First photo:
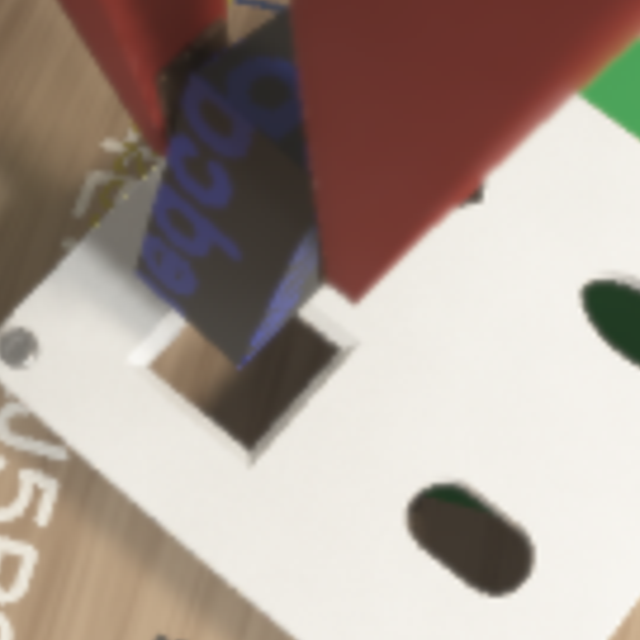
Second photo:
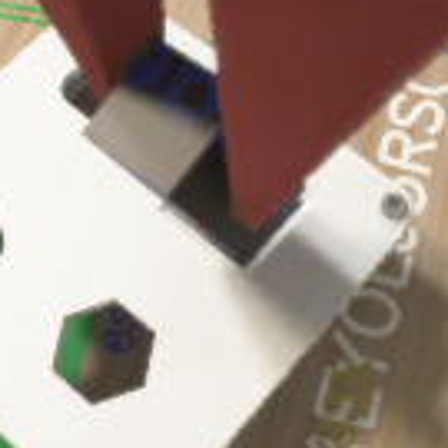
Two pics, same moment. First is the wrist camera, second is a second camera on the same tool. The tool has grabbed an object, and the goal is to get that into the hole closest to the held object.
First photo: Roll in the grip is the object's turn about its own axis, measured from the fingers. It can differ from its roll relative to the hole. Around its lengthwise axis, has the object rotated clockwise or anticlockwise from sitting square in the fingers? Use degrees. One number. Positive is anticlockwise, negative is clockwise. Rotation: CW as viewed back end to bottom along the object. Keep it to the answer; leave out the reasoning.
1.1

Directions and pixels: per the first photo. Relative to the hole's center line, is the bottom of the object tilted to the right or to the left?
left

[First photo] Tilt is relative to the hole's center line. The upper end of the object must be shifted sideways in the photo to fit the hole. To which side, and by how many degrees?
Left, 17.0°

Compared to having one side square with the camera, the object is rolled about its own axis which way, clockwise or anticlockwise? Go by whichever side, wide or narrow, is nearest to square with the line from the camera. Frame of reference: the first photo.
clockwise

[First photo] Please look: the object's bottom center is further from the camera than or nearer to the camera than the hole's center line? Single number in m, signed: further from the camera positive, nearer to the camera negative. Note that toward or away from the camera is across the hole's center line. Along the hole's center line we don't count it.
0.0055

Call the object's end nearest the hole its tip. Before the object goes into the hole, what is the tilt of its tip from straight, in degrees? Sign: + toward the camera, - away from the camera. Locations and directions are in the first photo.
+2.7°

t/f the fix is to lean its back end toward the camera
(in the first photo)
true
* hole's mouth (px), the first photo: (242, 352)
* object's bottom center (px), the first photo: (232, 279)
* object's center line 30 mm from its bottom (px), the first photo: (286, 153)
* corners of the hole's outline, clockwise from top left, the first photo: (236, 260), (342, 343), (248, 449), (142, 361)
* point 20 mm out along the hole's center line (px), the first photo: (231, 299)
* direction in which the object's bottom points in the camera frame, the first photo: [-0.37, 0.34, 0.87]
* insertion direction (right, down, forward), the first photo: [-0.10, 0.25, 0.96]
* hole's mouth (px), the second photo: (238, 203)
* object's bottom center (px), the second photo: (240, 199)
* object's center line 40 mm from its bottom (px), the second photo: (168, 120)
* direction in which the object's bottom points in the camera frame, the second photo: [0.18, 0.13, 0.98]
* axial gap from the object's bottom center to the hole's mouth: 0.0138 m
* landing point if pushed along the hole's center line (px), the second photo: (240, 226)
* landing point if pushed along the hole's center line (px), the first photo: (239, 316)

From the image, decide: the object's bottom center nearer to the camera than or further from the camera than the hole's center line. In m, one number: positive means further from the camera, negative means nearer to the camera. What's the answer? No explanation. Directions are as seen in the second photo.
-0.0056

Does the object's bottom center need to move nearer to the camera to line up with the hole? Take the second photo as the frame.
no
